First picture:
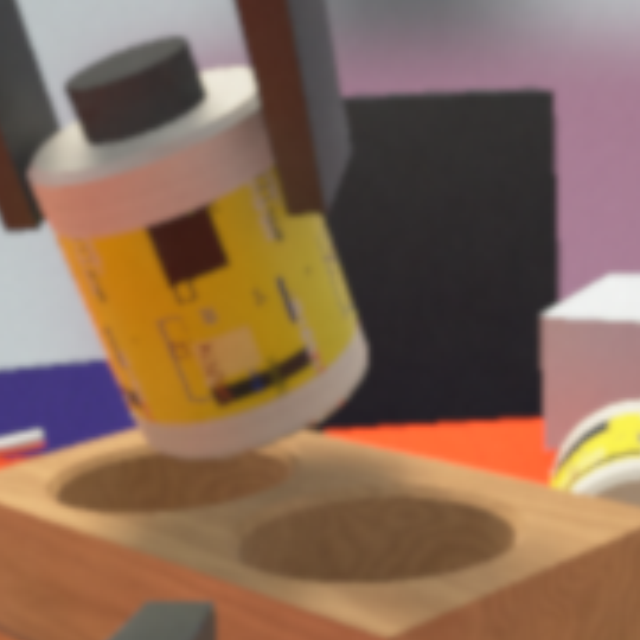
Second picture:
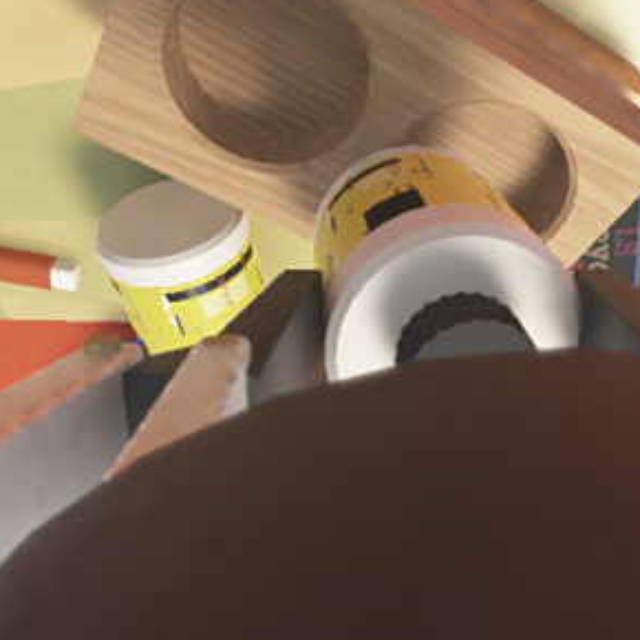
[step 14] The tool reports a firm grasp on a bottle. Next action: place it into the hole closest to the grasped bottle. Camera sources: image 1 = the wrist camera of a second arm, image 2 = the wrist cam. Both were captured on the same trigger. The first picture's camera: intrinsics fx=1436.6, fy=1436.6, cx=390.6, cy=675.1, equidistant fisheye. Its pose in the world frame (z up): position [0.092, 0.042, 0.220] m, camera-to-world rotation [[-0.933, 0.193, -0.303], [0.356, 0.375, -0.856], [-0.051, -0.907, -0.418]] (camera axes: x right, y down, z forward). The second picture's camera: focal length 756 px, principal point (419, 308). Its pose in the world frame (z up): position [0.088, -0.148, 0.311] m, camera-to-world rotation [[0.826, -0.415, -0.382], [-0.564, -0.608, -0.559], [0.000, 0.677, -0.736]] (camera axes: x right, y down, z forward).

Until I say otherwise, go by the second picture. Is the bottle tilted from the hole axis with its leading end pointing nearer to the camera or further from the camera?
further
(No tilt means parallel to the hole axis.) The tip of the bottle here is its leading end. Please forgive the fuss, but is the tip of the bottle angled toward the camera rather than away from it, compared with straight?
No
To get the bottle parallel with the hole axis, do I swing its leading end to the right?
yes
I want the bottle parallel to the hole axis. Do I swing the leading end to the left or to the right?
right
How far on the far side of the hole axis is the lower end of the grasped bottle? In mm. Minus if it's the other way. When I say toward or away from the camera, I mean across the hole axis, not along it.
3.2
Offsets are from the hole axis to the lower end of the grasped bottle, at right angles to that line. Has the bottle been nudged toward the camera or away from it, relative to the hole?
Away from it
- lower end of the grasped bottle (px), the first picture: (255, 396)
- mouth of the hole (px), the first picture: (172, 472)
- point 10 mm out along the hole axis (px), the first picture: (167, 428)
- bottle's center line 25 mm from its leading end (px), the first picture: (215, 294)
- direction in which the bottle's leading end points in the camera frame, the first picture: [0.28, 0.73, 0.62]
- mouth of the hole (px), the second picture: (477, 191)
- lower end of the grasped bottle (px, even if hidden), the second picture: (408, 239)
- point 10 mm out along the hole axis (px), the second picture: (479, 212)
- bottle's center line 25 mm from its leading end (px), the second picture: (423, 273)
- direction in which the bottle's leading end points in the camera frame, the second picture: [-0.16, -0.41, 0.90]
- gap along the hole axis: 16.0 mm
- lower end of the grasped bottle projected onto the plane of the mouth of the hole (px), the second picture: (408, 204)
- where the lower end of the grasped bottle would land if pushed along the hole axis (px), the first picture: (261, 467)
